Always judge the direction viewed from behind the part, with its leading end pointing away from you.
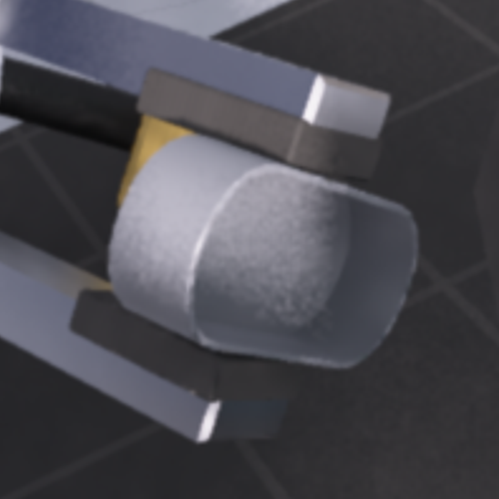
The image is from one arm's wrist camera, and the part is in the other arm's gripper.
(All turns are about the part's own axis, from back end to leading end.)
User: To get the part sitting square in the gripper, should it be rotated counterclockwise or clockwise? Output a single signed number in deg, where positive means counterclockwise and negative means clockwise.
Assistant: -5
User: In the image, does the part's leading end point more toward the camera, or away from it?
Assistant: Toward
